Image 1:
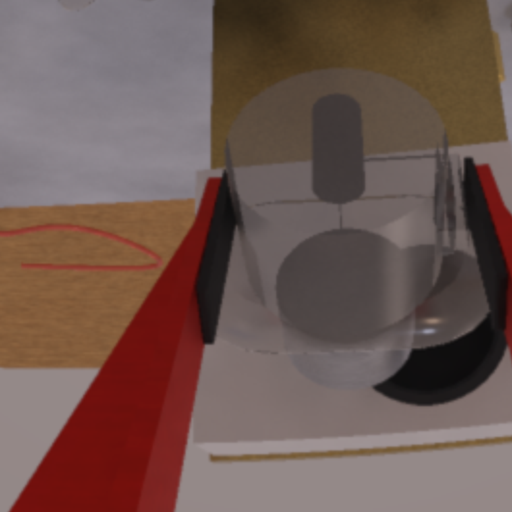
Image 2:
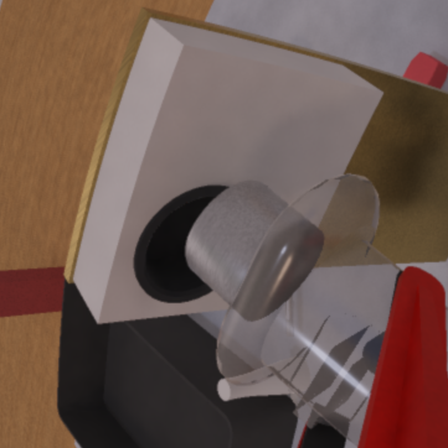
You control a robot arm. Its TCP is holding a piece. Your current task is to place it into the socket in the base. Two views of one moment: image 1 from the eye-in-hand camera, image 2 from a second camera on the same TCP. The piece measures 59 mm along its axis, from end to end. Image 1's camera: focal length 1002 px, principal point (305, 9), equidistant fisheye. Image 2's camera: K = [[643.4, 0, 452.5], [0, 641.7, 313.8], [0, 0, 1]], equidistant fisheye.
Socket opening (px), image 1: (426, 322)
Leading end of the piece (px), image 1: (349, 336)
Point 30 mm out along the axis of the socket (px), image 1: (420, 282)
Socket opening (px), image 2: (198, 247)
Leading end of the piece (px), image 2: (225, 224)
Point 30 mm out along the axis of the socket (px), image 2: (257, 319)
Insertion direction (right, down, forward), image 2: [-0.68, -0.61, 0.40]
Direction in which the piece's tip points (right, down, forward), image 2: [-0.77, -0.63, 0.12]
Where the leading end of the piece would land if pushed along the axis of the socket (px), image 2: (200, 195)
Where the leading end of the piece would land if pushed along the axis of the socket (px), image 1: (355, 351)
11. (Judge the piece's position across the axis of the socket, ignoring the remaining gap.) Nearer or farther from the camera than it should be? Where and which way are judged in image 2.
nearer
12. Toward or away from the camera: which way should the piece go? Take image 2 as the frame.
Away from the camera
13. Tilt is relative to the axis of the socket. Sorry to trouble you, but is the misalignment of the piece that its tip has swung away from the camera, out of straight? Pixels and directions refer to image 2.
No
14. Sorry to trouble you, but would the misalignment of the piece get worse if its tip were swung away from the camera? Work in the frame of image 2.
No
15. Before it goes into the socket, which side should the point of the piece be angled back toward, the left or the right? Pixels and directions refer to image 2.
It should be angled back toward the right.
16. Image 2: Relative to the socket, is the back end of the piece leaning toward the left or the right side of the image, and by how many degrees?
Toward the right side, 6 degrees
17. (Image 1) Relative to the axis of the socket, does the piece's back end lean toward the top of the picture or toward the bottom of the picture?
Up
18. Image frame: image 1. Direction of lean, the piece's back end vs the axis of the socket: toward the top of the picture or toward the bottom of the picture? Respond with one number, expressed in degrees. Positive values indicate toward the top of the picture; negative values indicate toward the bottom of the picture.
16
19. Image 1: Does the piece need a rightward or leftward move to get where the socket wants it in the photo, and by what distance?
Rightward, 15 mm
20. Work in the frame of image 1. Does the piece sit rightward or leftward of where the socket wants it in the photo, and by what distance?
Leftward, 15 mm
